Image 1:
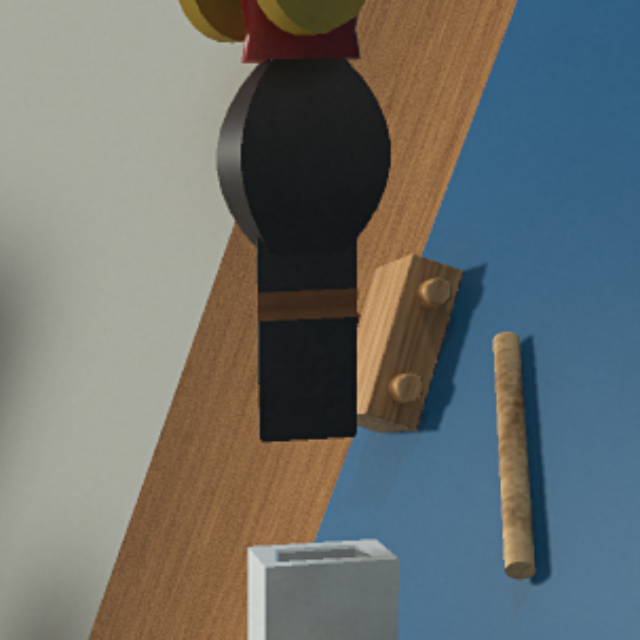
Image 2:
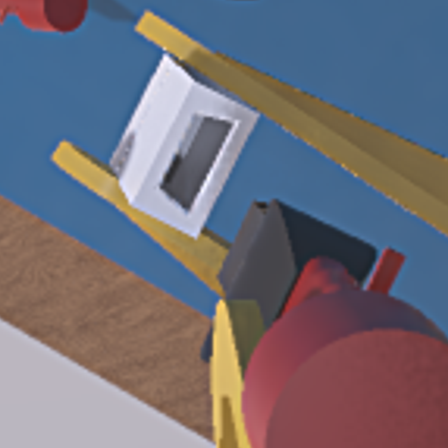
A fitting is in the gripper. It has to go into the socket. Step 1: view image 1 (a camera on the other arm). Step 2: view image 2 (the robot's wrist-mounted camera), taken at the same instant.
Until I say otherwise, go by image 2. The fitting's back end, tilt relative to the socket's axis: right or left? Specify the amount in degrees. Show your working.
Tip at (250, 245)
50 mm back along its center line: (349, 396)
If it were straight, that would be at (377, 410)
The difference has a component of 27.2 px left
At about 17.33 px/mm, that's 27.2 / 17.33 = 1.6 mm
Its back end leans asin(1.6 / 50) = 2° that way, so its tip points right
=> Left, 2 deg
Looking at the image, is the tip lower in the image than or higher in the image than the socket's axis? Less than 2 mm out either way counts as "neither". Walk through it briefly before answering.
Tip at (250, 245), socket at (195, 159)
Gap along the axis ≈ 11.7 mm
Pushed straight in, it lands at (231, 219)
Its miss has a component of 60.3 px down in the image
Scale that way ≈ 11.65 px/mm
Offset = 60.3 / 11.65 = 5.2 mm
=> Lower
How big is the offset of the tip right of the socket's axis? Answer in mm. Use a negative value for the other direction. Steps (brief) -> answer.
Tip at (250, 245), socket at (195, 159)
Gap along the axis ≈ 11.7 mm
Pushed straight in, it lands at (231, 219)
Its miss has a component of 36.2 px right
Scale that way ≈ 11.61 px/mm
Offset = 36.2 / 11.61 = 3.1 mm
=> 3.1
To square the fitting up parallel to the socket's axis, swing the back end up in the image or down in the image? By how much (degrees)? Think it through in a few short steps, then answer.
Tip at (250, 245)
50 mm back along its center line: (349, 396)
If it were straight, that would be at (377, 410)
The difference has a component of 13.8 px up in the image
At about 17.33 px/mm, that's 13.8 / 17.33 = 0.8 mm
Its back end leans asin(0.8 / 50) = 1° that way, so its tip points down in the image
=> Down, 1 deg
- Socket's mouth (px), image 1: (322, 552)
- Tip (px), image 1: (303, 437)
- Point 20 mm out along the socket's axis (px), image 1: (323, 328)
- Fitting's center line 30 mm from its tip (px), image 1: (301, 68)
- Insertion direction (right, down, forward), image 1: [0.03, 0.98, 0.19]
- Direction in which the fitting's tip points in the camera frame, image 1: [0.03, 0.99, 0.16]
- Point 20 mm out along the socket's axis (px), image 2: (226, 198)
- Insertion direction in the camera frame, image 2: [-0.03, -0.05, 1.00]
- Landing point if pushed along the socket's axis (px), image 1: (302, 571)
